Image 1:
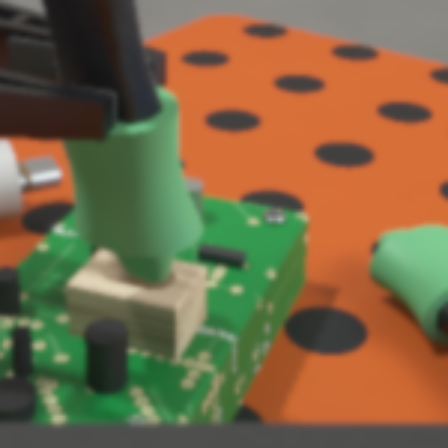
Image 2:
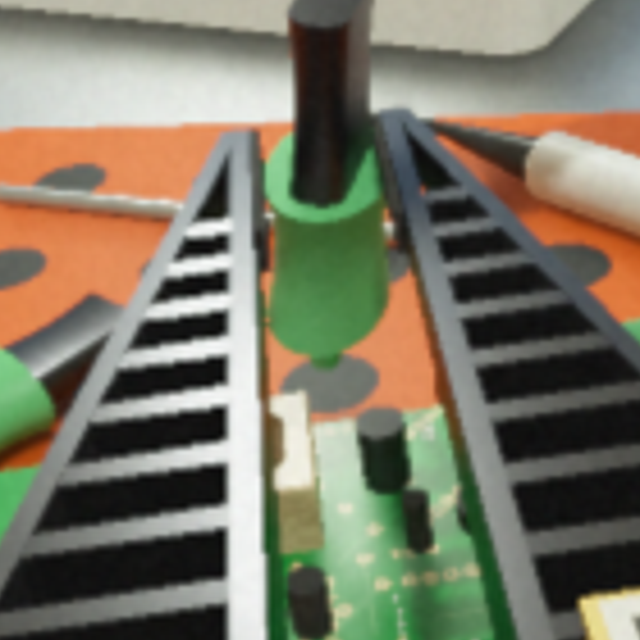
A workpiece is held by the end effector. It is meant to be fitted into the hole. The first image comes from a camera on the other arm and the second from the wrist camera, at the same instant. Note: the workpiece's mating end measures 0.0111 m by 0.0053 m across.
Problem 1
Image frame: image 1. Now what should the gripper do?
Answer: Swing the workpiece's back end 10° right and 3° to the far side, pivoting on its tip. Turn it 20° counterclockwise, as seen from its back end. Shift the workpiece 1 mm left and 12 mm to the far side. Then guide it straight in.

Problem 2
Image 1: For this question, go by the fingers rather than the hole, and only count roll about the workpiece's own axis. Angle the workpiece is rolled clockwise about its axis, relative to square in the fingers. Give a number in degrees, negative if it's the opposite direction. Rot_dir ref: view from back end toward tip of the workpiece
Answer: 20
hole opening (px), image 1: (138, 274)
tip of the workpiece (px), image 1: (147, 272)
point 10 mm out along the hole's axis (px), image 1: (137, 219)
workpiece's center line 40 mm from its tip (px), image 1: (92, 23)
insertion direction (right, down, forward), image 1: [-0.02, 0.94, 0.35]
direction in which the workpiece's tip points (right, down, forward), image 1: [0.16, 0.90, 0.41]
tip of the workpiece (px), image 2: (329, 351)
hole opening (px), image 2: (257, 443)
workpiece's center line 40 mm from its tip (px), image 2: (332, 71)
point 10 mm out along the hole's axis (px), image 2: (245, 376)
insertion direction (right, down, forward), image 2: [0.12, 0.88, 0.45]
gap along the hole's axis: 8 mm
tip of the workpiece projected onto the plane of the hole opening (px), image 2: (336, 401)
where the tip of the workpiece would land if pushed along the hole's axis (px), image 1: (147, 316)

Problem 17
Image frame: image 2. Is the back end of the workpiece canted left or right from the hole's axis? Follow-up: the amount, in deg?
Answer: right, 7°

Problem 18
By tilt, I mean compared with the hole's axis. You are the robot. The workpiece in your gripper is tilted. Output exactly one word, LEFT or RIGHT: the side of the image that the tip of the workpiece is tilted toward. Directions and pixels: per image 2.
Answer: LEFT
